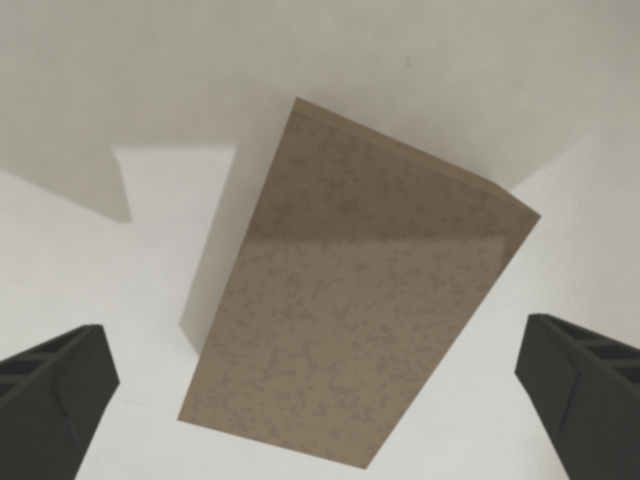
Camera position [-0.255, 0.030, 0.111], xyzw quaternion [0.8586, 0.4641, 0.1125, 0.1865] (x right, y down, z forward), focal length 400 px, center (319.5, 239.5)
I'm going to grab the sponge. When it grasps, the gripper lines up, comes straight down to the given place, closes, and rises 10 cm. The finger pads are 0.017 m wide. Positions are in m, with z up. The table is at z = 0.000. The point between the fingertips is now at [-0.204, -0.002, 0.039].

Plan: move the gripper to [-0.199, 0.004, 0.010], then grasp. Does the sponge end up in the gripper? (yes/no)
yes

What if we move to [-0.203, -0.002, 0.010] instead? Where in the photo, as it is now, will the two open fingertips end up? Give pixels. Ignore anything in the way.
[160, 287] and [474, 279]

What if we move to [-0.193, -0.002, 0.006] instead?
[186, 303] and [482, 296]
